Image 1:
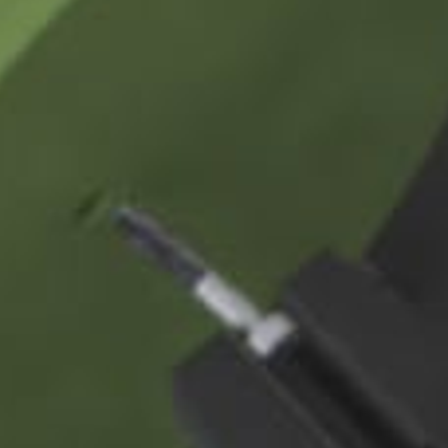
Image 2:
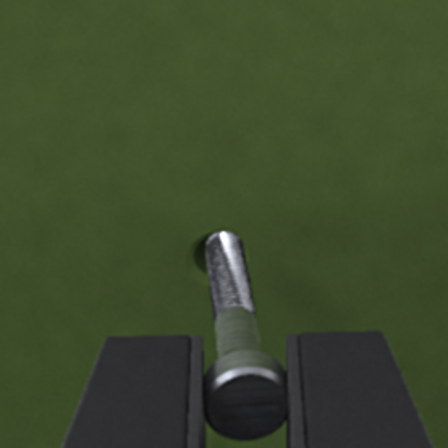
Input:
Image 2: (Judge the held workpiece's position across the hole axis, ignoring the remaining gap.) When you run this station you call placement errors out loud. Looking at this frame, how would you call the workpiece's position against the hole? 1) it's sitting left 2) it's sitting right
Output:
2

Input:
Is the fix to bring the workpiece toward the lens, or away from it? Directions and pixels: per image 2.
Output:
Away from the lens, 3.3 mm.
